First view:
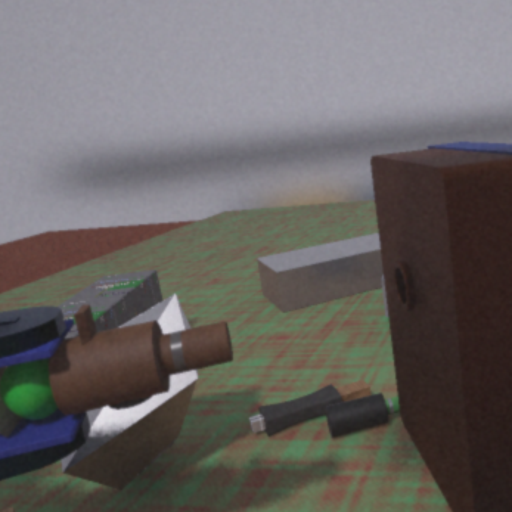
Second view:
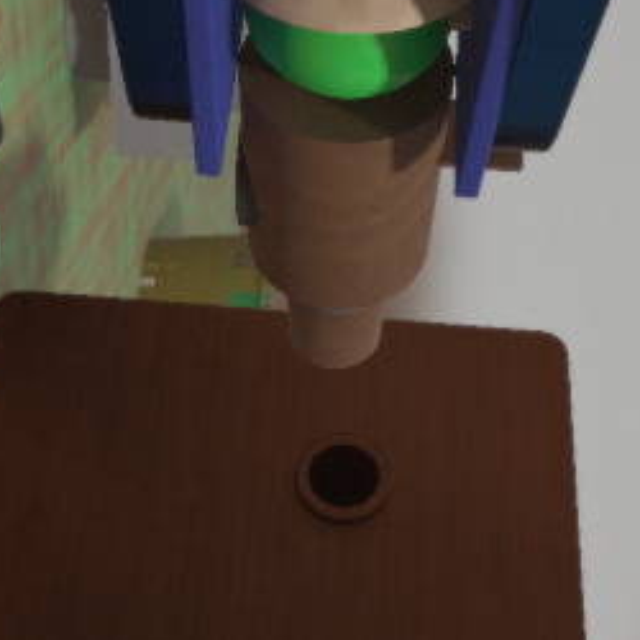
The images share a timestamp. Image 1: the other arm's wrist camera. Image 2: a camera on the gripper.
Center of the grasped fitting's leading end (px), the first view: [229, 340]
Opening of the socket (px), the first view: [400, 286]
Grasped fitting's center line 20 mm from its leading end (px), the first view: [144, 359]
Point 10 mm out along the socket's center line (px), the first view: [366, 292]
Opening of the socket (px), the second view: [343, 474]
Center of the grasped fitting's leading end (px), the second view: [334, 331]
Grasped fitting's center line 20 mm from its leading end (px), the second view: [340, 209]
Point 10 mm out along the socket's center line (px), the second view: [347, 441]
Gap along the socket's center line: 47.2 mm
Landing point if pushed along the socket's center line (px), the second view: [316, 518]
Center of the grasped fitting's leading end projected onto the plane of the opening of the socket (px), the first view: [409, 305]
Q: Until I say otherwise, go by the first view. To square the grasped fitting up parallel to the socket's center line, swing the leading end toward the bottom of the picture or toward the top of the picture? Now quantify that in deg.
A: 1° down
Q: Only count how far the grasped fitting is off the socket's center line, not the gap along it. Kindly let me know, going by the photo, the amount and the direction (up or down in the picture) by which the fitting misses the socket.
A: Down, 5.7 mm
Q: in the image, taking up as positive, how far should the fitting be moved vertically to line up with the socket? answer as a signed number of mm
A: +5.7 mm
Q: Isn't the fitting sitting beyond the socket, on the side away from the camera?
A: No
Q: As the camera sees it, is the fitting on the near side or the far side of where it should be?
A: the near side
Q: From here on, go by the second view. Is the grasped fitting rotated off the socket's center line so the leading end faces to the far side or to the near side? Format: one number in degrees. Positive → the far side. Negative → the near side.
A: 0
